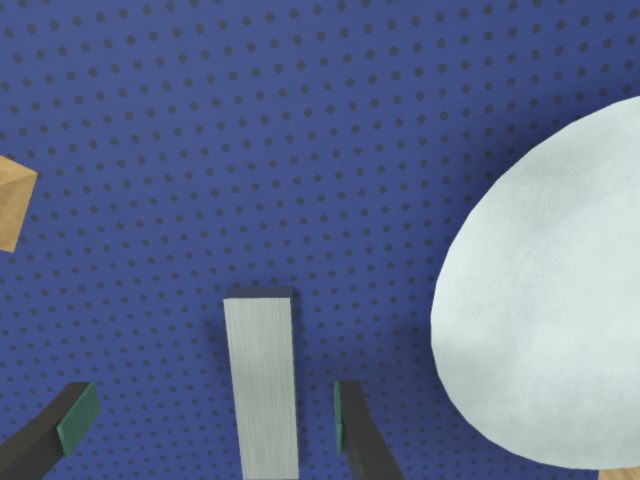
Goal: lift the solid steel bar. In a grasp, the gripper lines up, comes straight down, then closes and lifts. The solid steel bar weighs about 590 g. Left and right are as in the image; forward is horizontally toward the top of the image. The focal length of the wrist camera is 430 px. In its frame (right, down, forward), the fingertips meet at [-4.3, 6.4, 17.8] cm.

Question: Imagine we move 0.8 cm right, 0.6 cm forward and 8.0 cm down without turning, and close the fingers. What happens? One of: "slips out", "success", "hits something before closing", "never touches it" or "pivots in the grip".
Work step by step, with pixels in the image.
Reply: Open fingertips: [175, 293] and [343, 291]
Their height above the table: 0.5 cm
Way in: clear.
The fingers overlap it by 1.0 cm from their tips.
Width at the pads: 3.7 cm
Once gripped, the pads press on it head-on.
Weight: about 590 g
Center of mass: [265, 389], 6.6 cm horizontally from the middle of where it's gripped
That's more twist than the pads can resist.
Answer: pivots in the grip
